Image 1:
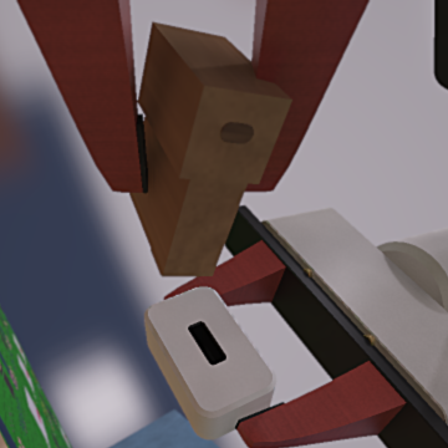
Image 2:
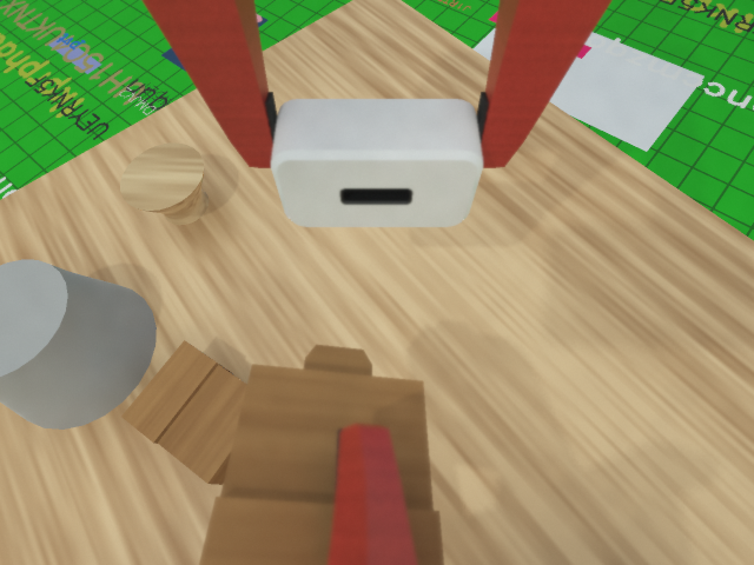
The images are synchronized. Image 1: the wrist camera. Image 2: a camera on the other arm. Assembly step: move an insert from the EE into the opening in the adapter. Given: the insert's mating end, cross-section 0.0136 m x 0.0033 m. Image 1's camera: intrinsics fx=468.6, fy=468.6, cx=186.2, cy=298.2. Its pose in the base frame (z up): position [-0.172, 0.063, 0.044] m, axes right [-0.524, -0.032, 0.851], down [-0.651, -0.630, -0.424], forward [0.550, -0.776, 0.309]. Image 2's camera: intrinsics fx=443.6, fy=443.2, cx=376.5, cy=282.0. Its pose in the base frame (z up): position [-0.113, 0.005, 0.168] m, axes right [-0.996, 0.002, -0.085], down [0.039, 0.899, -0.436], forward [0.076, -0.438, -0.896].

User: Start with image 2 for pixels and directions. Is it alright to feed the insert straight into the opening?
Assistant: No. Swing the insert's rear end 17° away from the camera, pivoting on its tip. Turn it 10° counterclockwise, as seen from its rear end. Shift the insert 0.7 cm right and 1.1 cm towards the camera. Then guide it straight in.
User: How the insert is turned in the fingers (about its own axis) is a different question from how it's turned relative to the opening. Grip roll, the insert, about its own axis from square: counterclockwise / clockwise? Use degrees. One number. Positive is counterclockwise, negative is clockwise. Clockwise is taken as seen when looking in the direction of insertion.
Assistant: 19
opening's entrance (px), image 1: (206, 342)
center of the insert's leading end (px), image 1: (159, 262)
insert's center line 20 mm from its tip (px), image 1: (178, 194)
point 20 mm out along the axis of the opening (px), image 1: (208, 300)
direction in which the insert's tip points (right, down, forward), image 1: [-0.25, 0.72, 0.65]
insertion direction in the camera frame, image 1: [0.01, 0.64, 0.77]
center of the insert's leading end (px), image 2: (339, 350)
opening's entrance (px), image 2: (376, 196)
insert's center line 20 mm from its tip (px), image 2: (332, 442)
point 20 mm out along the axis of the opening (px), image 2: (376, 275)
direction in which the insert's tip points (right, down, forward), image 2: [0.01, -0.71, 0.70]
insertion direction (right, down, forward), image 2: [0.00, -0.89, 0.46]
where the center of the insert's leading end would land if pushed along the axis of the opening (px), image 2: (344, 223)
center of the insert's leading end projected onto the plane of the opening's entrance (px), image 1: (165, 336)
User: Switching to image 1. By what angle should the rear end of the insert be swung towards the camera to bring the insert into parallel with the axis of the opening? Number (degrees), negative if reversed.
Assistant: 8
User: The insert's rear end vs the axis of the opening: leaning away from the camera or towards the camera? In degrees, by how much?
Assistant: 8° away
